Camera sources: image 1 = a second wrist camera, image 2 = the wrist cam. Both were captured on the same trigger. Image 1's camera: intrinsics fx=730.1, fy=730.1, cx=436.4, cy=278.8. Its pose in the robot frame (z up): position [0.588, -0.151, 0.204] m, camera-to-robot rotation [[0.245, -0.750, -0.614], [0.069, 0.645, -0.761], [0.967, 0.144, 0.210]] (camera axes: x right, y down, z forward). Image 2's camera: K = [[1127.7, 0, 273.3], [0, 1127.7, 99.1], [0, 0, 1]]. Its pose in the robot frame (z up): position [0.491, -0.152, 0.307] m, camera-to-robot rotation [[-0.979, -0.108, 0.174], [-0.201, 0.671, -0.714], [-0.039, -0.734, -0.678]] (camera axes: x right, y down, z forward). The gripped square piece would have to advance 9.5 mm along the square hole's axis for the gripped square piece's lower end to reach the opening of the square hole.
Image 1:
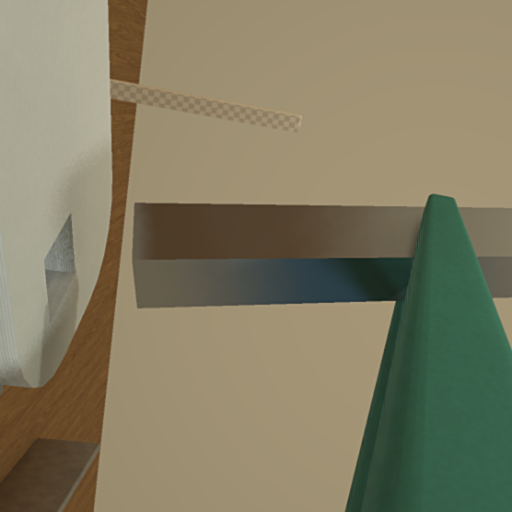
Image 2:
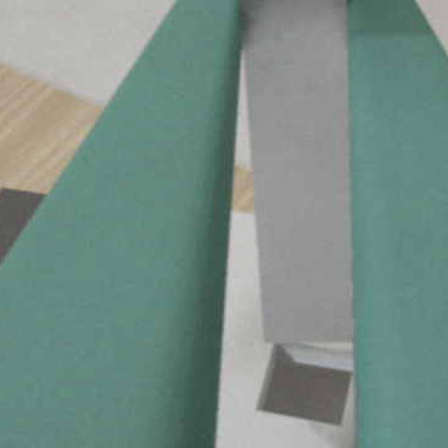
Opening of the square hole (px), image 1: (60, 267)
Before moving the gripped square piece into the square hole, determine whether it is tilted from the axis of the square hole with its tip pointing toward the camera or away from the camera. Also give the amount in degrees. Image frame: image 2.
11° toward
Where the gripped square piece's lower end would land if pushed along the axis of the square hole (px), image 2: (310, 353)
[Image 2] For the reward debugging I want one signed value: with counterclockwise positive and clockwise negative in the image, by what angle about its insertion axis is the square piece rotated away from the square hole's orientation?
11°
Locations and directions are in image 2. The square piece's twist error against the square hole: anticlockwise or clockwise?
The twist error is anticlockwise.
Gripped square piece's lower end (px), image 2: (308, 312)
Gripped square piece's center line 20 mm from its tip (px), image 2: (303, 193)
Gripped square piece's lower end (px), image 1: (135, 255)
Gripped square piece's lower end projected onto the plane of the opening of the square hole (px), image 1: (70, 246)
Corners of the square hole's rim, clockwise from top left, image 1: (71, 212), (75, 273), (50, 323), (43, 260)
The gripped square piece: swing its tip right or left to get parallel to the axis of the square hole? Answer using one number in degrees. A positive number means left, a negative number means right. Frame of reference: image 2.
0
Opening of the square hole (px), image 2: (306, 381)
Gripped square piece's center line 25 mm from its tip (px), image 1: (297, 254)
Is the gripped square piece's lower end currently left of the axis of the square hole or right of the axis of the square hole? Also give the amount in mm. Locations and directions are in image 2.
1 mm right
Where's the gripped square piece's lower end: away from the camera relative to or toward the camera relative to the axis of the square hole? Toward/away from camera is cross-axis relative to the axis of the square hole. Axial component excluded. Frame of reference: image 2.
Away
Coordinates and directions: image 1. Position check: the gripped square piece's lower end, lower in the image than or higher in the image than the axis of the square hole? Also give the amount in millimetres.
3 mm higher
